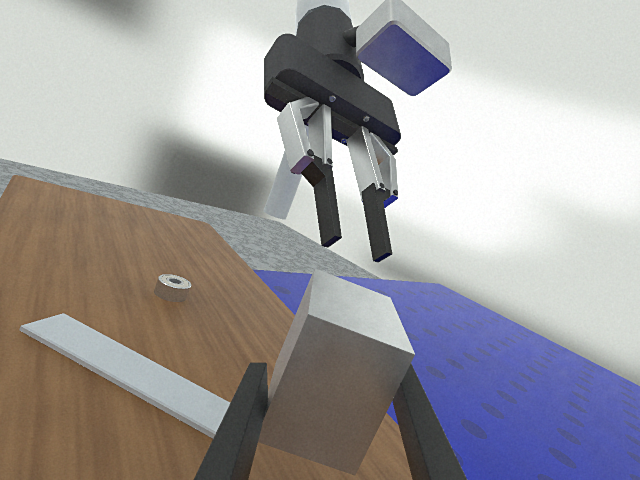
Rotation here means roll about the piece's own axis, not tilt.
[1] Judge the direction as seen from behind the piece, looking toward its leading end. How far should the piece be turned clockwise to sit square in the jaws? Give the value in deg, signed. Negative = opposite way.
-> -22
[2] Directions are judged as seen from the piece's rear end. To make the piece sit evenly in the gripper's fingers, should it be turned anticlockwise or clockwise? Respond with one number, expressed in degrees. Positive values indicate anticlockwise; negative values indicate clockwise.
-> 22
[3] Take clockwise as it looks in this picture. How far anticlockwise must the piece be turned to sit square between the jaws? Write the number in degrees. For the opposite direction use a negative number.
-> 22
